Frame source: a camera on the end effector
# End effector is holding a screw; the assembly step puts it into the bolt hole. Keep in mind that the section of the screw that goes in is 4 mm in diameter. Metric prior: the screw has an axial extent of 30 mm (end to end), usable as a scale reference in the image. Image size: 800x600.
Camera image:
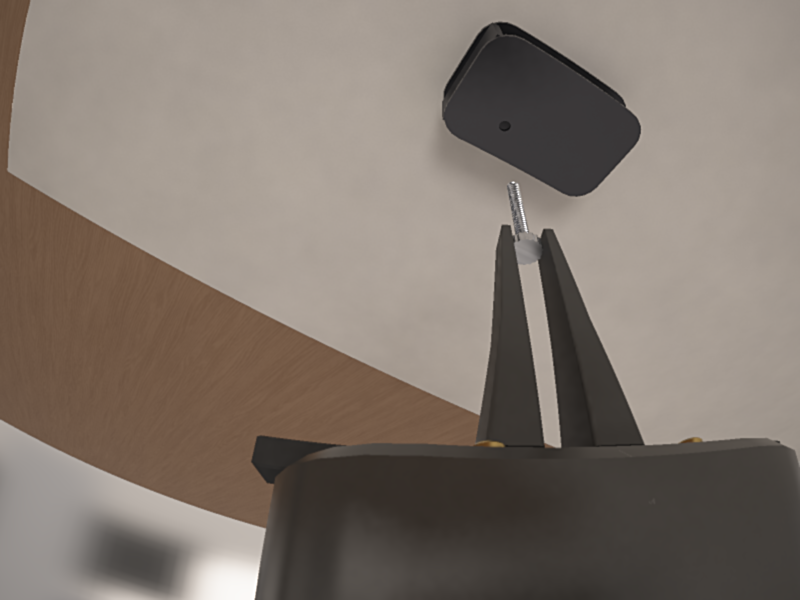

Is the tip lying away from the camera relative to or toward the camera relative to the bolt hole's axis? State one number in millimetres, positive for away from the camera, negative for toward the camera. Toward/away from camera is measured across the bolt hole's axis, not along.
-2.9

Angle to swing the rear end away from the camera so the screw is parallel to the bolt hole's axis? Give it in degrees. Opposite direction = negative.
0

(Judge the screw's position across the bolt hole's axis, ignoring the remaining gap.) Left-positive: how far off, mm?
2.0 mm
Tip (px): [512, 186]
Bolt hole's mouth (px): [504, 126]
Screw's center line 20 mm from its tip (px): [521, 227]
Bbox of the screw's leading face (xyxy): [506, 181, 518, 191]
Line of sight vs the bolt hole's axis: 29°
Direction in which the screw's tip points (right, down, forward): [0.07, -0.75, 0.66]
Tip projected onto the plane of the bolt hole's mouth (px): [498, 121]
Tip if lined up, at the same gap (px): [520, 192]
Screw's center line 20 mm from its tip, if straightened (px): [521, 227]
